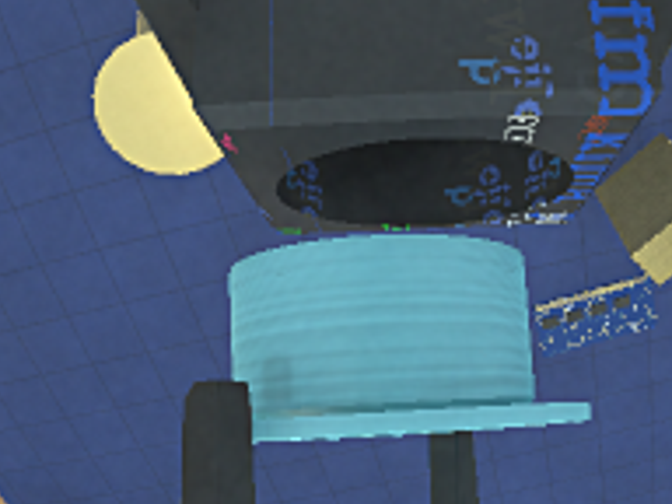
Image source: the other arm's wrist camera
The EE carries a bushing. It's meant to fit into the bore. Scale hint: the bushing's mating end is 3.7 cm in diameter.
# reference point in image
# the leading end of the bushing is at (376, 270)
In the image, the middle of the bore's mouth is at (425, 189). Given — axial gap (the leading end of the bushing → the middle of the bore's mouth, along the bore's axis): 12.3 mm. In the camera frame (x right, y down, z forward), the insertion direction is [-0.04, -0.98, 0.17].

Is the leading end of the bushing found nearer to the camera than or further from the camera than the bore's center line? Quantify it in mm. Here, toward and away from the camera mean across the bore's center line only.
nearer, 6.5 mm
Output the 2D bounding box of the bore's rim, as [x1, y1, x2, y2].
[275, 137, 574, 226]
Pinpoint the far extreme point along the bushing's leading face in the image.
(381, 295)
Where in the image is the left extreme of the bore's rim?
(277, 196)
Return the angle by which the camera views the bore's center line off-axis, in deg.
73 deg
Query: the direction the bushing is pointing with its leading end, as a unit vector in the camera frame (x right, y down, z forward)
[-0.06, -0.98, 0.17]
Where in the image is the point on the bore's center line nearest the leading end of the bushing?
(429, 277)
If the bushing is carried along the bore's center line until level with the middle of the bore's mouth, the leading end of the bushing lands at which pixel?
(373, 177)
